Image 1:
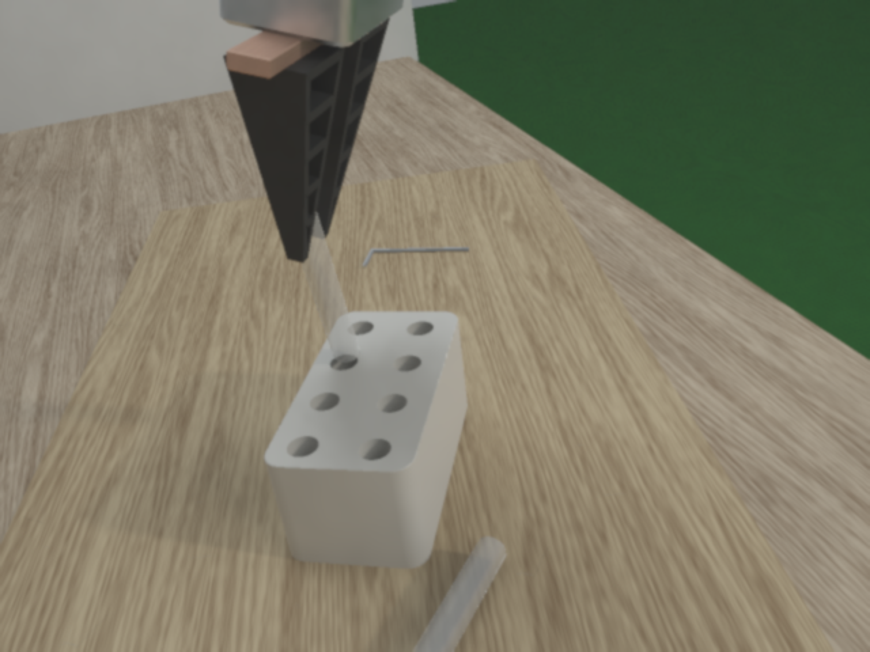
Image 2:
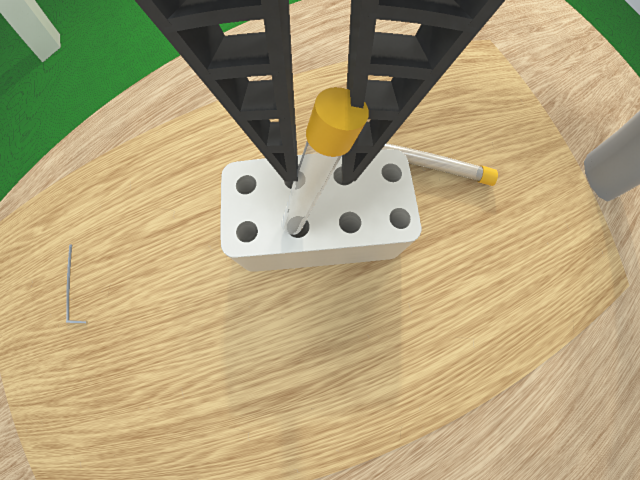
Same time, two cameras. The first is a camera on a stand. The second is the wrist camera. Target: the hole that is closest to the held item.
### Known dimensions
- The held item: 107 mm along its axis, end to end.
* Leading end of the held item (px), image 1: (347,354)
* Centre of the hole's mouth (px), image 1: (343,362)
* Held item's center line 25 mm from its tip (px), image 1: (334,314)
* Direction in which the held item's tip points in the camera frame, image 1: [0.16, 0.72, 0.67]
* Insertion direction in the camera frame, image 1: [0.11, 0.85, 0.51]
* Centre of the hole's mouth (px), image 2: (298,226)
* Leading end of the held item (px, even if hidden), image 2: (291,224)
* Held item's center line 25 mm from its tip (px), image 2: (298,209)
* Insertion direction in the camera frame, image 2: [0.00, 0.25, 0.97]
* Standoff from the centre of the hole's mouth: 2.4 mm
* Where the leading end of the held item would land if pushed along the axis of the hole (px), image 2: (292,225)
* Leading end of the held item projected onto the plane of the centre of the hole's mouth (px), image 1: (347,358)

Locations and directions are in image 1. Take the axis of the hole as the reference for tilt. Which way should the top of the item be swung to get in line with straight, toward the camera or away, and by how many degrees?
Away from the camera, 11°

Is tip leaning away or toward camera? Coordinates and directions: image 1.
away

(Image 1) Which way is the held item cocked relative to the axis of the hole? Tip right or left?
Right

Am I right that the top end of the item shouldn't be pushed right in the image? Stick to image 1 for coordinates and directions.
No

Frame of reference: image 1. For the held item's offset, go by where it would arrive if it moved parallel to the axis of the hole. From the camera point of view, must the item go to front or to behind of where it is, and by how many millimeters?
To front, 2.7 mm
